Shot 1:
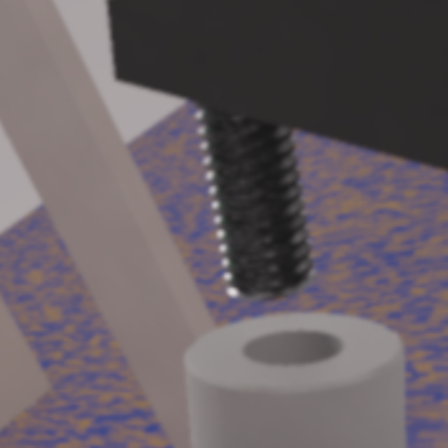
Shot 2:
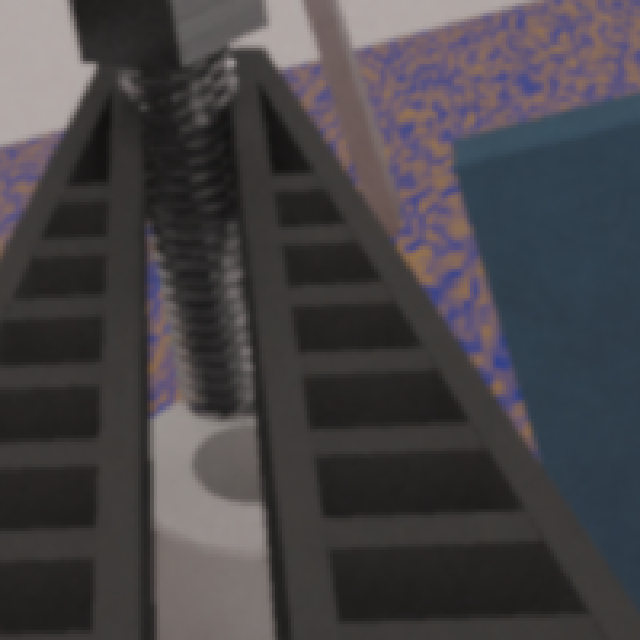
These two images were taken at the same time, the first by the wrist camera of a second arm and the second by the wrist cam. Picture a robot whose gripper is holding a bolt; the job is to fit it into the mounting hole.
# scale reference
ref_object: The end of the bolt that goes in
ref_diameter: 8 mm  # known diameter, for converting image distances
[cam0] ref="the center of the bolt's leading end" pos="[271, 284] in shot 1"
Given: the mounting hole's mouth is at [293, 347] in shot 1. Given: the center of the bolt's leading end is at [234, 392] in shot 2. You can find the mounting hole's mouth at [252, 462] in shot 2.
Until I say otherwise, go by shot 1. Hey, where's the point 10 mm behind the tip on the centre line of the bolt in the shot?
[253, 171]
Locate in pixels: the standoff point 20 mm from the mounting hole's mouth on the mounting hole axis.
[281, 116]
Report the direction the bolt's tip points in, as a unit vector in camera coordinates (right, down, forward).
[0.16, 0.86, 0.49]
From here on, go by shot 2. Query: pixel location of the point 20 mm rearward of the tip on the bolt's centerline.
[192, 159]
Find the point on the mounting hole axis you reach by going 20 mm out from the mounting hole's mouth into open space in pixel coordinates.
[242, 241]
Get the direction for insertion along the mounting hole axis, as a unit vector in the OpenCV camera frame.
[0.09, 0.87, 0.49]
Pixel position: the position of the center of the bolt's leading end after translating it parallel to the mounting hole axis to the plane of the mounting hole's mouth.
[237, 453]
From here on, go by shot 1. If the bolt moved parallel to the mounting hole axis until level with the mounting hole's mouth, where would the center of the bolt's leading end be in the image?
[275, 349]
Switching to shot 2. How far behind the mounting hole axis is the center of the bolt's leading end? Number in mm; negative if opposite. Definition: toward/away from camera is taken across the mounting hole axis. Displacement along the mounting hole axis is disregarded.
+1.2
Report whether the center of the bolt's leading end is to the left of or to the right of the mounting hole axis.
left
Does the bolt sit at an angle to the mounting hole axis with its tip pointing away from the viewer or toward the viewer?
toward
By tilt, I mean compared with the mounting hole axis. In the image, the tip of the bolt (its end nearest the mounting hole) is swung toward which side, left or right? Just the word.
right
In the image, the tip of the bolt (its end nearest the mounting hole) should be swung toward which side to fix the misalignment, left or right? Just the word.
left
